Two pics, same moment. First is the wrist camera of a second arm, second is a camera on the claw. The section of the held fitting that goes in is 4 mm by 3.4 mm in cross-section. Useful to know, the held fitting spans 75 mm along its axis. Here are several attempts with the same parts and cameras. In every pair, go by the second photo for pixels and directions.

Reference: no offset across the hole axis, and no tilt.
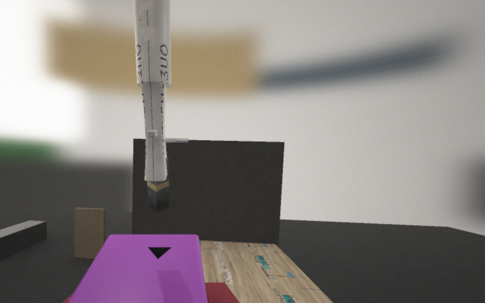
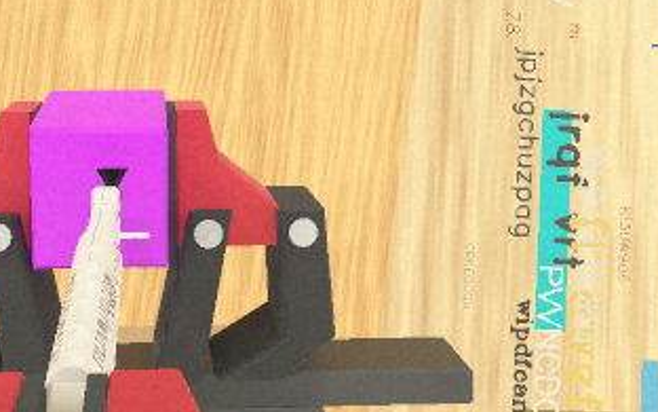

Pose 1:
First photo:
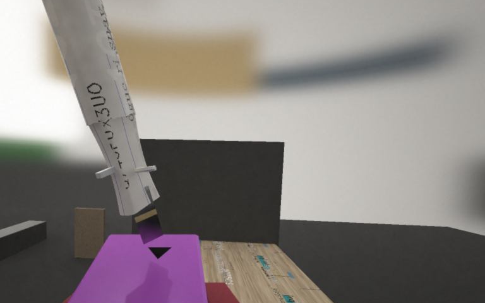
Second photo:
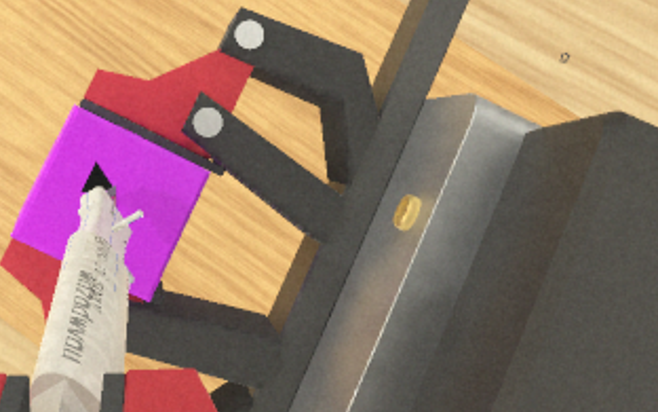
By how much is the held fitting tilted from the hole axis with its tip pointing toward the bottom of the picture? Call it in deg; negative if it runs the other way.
-13
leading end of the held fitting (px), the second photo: [108, 198]
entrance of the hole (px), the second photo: [97, 181]
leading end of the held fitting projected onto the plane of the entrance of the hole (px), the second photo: [107, 194]

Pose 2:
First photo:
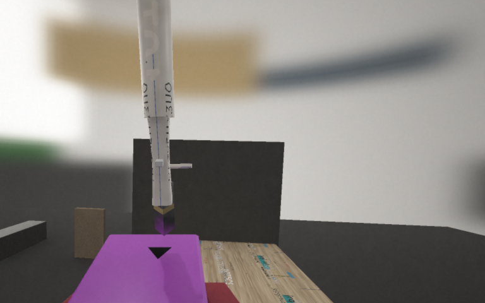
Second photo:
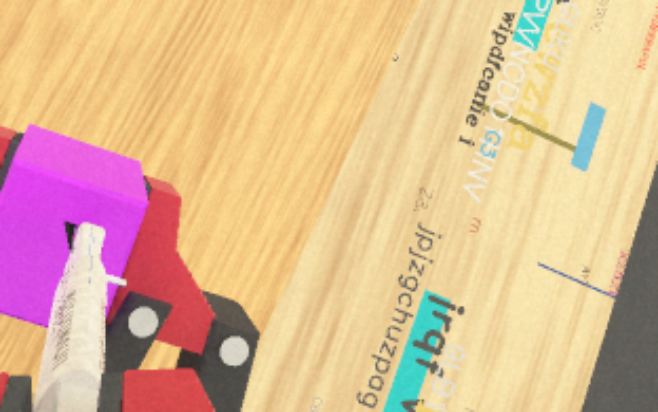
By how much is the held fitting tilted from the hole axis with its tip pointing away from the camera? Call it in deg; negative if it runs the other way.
2
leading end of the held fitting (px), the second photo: [86, 238]
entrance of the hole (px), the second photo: [76, 235]
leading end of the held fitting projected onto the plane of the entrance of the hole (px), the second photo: [86, 230]

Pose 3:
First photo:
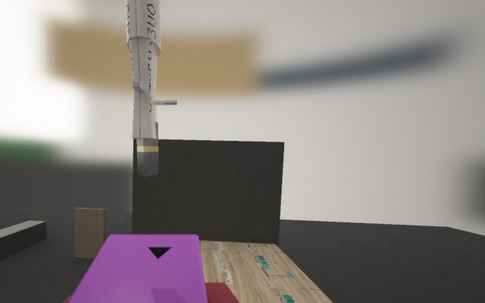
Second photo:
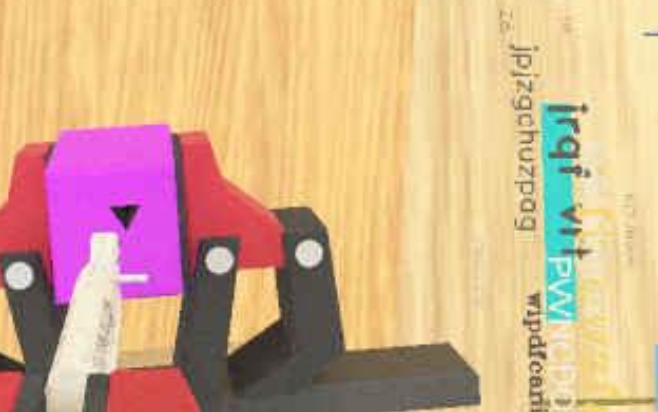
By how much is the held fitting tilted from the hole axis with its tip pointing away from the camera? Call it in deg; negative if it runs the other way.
7
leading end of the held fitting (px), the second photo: [107, 248]
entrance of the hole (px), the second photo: [125, 214]
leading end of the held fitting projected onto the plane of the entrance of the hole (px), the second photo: [112, 209]

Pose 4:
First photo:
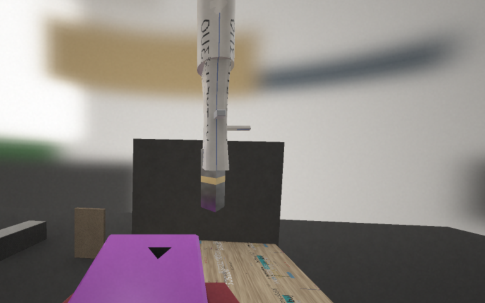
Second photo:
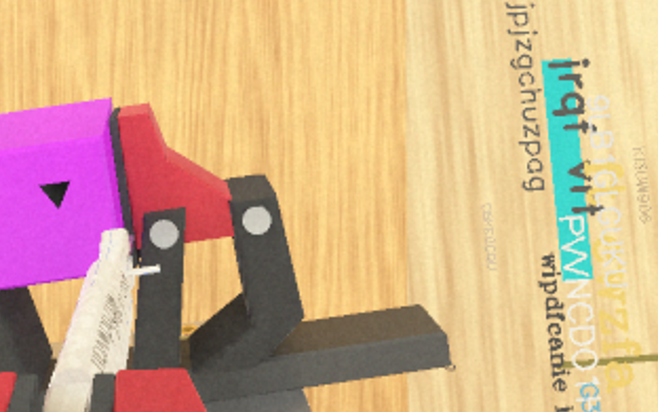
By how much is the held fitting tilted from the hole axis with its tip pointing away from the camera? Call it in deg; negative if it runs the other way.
7
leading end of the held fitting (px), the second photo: [121, 244]
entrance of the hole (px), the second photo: [55, 192]
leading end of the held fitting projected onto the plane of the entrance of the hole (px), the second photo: [124, 215]
